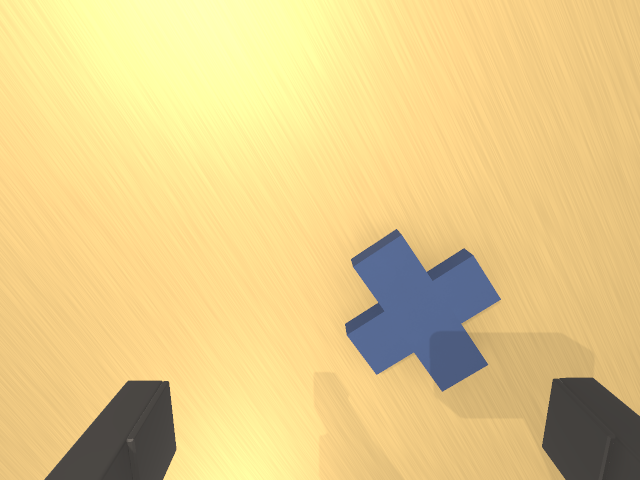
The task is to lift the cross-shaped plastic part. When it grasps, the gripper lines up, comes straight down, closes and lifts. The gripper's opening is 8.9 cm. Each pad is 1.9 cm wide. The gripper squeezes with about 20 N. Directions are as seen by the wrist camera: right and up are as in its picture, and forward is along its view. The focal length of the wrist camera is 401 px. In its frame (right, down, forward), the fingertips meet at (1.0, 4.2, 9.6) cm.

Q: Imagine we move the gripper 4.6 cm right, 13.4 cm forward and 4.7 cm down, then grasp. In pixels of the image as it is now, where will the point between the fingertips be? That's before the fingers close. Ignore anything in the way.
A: (416, 394)

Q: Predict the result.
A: It slips out as the fingers close.

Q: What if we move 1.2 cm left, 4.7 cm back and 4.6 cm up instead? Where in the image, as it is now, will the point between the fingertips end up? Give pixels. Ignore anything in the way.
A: (296, 205)

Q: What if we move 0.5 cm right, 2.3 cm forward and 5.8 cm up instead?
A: (370, 183)
